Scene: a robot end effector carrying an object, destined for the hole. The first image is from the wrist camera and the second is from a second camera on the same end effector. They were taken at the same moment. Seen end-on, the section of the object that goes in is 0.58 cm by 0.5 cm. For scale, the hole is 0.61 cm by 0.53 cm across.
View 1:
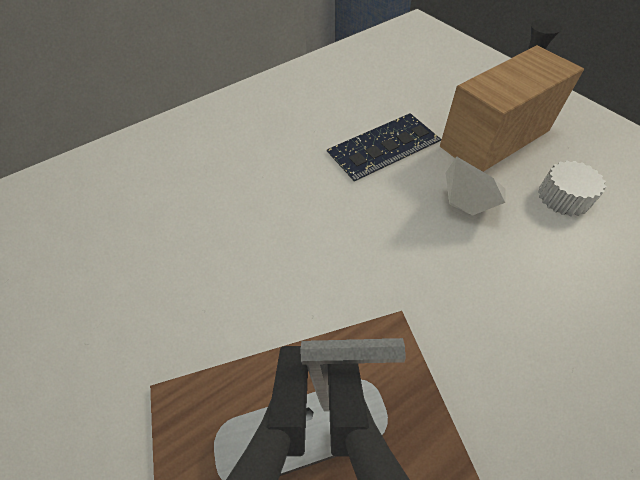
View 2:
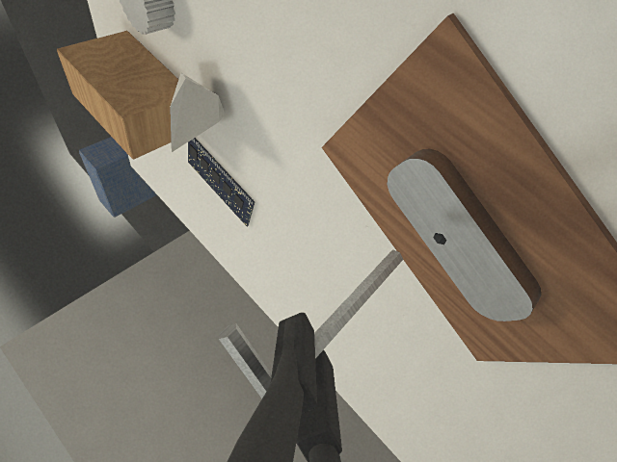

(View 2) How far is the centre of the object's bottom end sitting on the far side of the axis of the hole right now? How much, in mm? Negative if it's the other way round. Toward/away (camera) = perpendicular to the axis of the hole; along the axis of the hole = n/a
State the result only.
-6.7
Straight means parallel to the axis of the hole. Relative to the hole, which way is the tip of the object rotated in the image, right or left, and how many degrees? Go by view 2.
Left, 3 degrees
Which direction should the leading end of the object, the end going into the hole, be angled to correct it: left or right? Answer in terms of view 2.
right
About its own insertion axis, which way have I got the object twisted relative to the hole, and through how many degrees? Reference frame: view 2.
Clockwise, through 16 degrees.
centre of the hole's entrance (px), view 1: (307, 414)
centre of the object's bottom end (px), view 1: (327, 404)
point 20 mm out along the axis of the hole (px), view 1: (304, 404)
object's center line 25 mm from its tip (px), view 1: (323, 389)
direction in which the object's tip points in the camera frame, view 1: [0.08, 0.56, 0.83]
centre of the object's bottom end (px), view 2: (396, 255)
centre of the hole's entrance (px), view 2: (439, 238)
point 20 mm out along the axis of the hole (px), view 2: (412, 266)
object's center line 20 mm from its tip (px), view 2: (364, 291)
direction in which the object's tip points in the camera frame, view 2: [0.66, -0.55, 0.51]
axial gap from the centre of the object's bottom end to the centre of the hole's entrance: 26.5 mm
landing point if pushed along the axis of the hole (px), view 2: (434, 218)
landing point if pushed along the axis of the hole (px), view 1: (328, 418)
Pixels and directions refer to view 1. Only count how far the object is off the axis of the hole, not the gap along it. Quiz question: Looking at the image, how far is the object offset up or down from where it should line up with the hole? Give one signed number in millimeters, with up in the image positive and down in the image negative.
-1.6 mm
